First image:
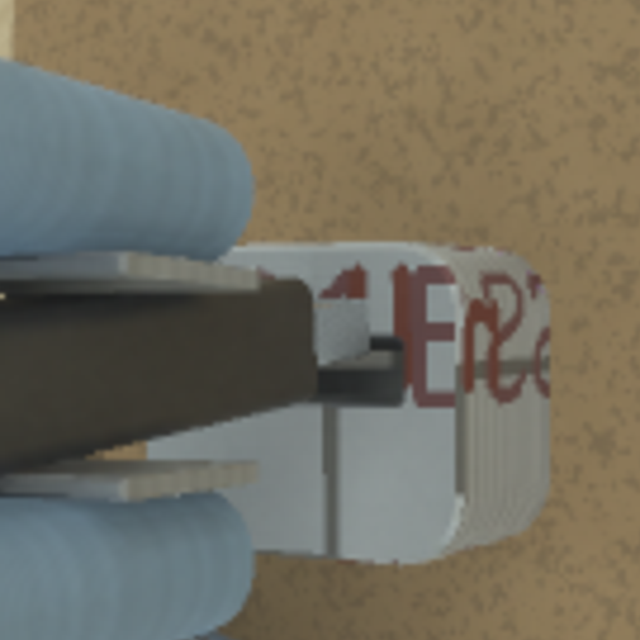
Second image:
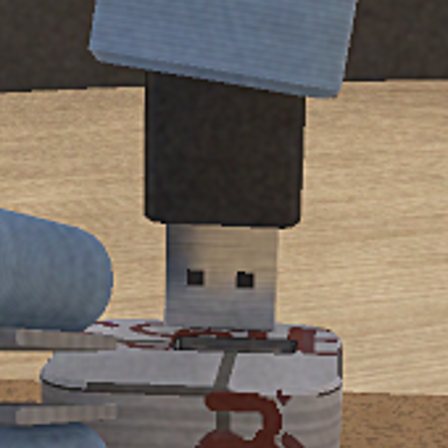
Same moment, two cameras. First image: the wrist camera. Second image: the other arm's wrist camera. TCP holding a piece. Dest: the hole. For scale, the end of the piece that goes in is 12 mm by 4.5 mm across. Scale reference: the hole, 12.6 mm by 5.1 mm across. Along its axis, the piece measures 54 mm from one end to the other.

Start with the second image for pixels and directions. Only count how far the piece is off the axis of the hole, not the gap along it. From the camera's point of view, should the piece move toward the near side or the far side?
Toward the near side.
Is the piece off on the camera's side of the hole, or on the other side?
the other side
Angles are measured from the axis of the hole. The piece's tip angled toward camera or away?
away
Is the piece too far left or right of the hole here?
left
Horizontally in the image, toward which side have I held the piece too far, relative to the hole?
The left.
